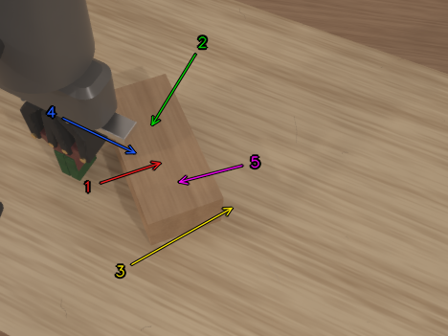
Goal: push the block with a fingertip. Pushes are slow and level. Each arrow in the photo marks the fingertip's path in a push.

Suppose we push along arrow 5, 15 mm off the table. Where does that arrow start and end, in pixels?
From (242, 165) to (179, 181)

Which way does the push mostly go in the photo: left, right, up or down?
left

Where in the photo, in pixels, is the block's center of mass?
(158, 156)

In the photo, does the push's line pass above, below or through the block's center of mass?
Below it

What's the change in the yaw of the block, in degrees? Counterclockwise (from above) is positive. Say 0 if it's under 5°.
-24
